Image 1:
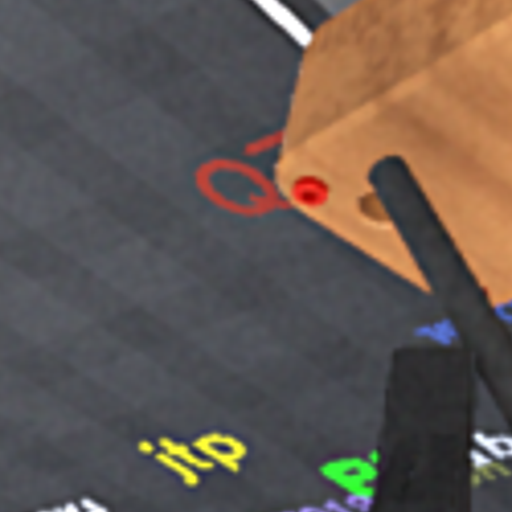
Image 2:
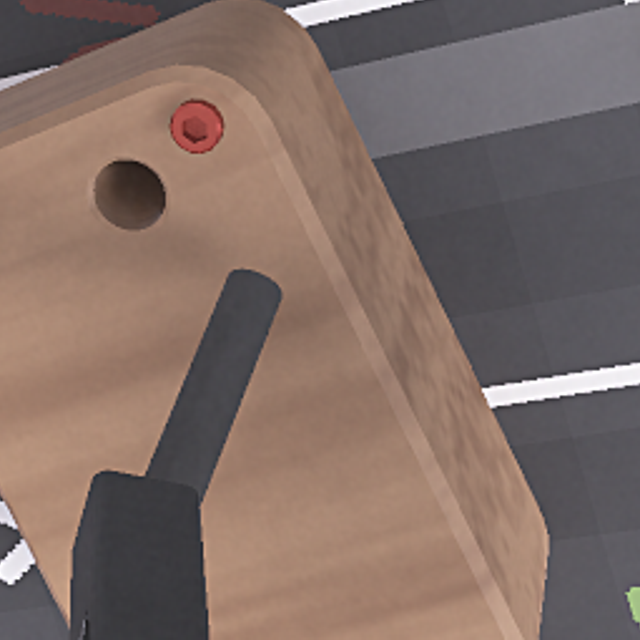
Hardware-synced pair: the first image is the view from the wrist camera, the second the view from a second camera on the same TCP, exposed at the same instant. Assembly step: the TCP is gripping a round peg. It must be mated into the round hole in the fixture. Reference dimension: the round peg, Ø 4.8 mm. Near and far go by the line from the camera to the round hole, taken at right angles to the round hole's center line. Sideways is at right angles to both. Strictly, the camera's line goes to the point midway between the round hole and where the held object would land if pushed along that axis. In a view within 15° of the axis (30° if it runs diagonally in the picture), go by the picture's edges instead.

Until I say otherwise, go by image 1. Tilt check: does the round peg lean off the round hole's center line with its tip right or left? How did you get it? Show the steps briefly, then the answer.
Tip at (386, 170)
20 mm back along its center line: (464, 303)
If it were straight, that would be at (361, 324)
The difference has a component of 99.1 px right
At about 9.57 px/mm, that's 99.1 / 9.57 = 10.4 mm
Its rear end leans asin(10.4 / 20) = 31° that way, so its tip points left
Answer: Left

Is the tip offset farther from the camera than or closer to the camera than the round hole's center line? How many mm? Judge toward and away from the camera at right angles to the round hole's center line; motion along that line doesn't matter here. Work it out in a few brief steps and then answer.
Image 1: tip at (386, 170), round hole at (383, 210)
Image 2: tip at (254, 287), round hole at (127, 197)
Let g be the gap along the axis, d the offset away from image 1's camera, and s the offset to the right in image 1
s ≈ -0.4 mm
In image 1 it looks -4.5 mm out along the axis: 0.81 g + 0.59 d = -4.5
In image 2 it looks 12.7 mm across the axis (right is positive): -0.99 d + 0.16 s = 12.7
Solving: g = 3.8 mm, d = -12.9 mm
Answer: Closer, 12.9 mm
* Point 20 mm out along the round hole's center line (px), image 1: (360, 357)
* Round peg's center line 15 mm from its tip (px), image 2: (191, 444)
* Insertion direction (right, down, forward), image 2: [0.29, -0.26, 0.92]
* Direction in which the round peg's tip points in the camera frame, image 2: [0.38, -0.69, 0.61]
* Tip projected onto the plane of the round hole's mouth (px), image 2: (264, 268)
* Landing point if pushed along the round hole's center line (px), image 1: (390, 144)
